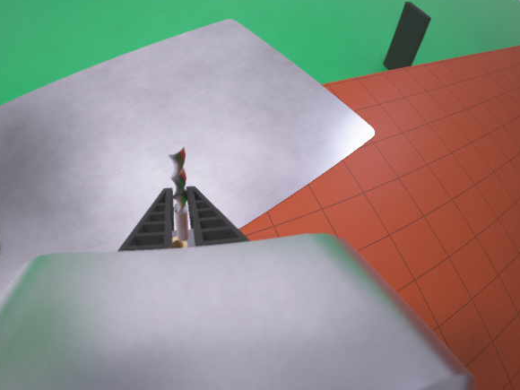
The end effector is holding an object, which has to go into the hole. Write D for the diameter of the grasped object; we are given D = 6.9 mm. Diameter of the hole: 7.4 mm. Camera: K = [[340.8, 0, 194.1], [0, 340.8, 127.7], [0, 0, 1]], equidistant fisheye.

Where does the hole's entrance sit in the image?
(177, 245)
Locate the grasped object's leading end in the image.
(183, 236)
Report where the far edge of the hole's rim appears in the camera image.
(177, 240)
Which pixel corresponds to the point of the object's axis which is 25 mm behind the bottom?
(181, 219)
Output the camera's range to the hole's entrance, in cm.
21.8 cm
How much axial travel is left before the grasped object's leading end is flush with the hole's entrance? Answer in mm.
11.4 mm
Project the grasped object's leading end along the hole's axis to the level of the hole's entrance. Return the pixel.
(183, 243)
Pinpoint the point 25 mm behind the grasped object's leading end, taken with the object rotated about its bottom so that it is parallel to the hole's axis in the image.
(181, 217)
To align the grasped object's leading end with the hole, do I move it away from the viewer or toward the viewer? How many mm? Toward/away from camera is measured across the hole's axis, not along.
0.7 mm toward
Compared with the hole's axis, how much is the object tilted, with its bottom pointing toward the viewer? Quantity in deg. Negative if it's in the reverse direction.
-3
